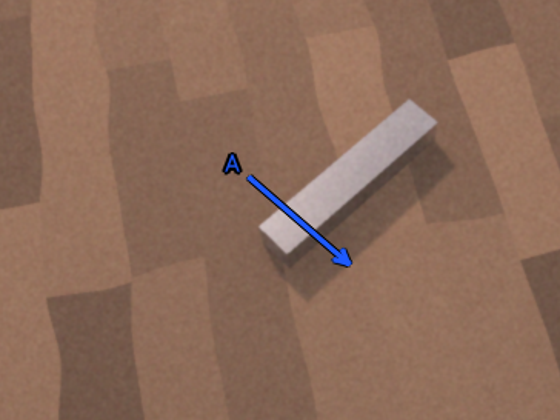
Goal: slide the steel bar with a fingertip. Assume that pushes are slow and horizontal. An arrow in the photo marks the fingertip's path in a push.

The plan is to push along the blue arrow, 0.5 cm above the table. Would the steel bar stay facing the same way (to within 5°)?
No
